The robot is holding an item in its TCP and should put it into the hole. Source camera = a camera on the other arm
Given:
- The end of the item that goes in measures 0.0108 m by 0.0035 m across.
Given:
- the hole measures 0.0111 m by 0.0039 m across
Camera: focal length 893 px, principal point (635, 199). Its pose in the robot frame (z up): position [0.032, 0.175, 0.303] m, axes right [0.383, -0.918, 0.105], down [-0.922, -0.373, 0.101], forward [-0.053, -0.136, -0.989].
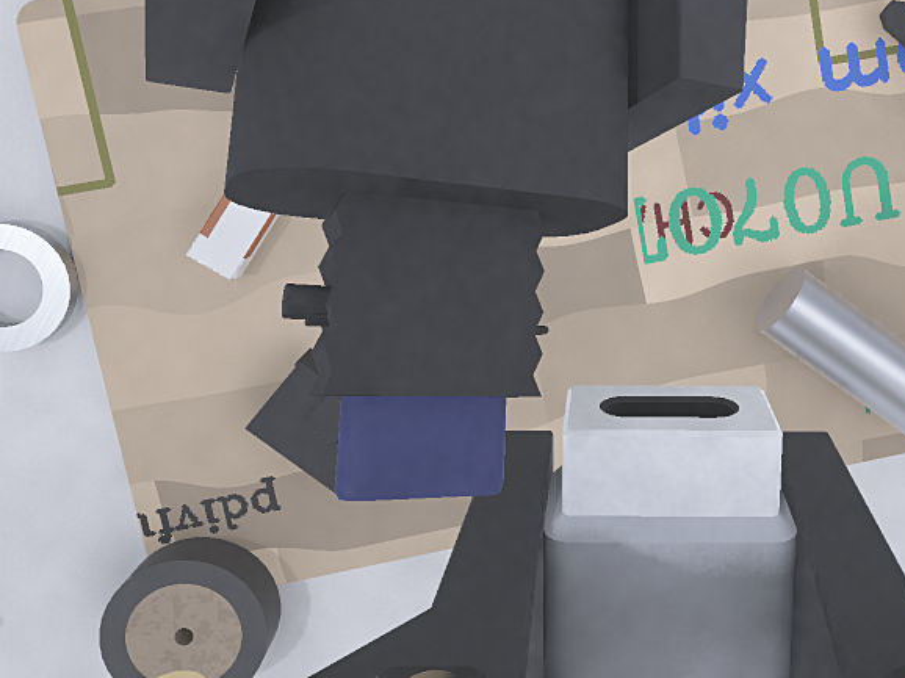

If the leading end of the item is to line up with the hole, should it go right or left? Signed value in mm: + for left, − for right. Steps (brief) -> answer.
Tip at (421, 495), hole at (669, 406)
Gap along the axis ≈ 1.6 mm
Pushed straight in, it lands at (422, 518)
Its miss has a component of 242.3 px left
Scale that way ≈ 13.41 px/mm
Offset = 242.3 / 13.41 = 18.1 mm
So: -18.1
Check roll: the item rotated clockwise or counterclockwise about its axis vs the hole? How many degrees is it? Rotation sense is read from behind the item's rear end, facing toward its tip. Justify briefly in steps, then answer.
Across its tip, its midline runs from (339, 499) to (496, 492)
Matched to the hole, that would run from (341, 496) to (500, 495)
So it's rolled about 27° counterclockwise
So: 27° counterclockwise
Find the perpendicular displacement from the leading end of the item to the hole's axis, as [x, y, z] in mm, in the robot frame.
[8.0, -16.7, -17.2]
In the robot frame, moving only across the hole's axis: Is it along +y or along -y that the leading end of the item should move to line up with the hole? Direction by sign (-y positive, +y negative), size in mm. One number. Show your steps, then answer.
Move right ≈ 18.1 mm, along [0.38, -0.93, 0.03]
Move farther from the camera ≈ 17.7 mm, along [0.07, 0.00, -1.00]
y: 18.1 × -0.93 + 17.7 × 0.0 = -16.8 mm
So: 16.8
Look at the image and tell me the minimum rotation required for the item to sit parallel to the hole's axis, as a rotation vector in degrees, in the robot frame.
[8, -21, 2]
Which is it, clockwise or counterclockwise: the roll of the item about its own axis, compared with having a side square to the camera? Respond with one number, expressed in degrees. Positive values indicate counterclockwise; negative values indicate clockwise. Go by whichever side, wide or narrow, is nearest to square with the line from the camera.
15
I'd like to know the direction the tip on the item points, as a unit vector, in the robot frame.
[-0.89, -0.33, 0.32]
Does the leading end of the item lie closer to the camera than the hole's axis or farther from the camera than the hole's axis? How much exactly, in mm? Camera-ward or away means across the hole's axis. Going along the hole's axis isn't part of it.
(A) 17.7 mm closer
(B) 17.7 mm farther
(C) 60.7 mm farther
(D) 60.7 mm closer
A
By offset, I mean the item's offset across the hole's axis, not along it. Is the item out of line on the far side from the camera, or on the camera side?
On the camera side, 17.7 mm.
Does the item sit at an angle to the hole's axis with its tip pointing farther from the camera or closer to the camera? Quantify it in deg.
22° closer
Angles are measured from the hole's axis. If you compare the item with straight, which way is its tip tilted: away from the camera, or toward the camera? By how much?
Toward the camera, 22 degrees
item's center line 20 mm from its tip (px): (437, 192)
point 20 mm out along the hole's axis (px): (674, 174)
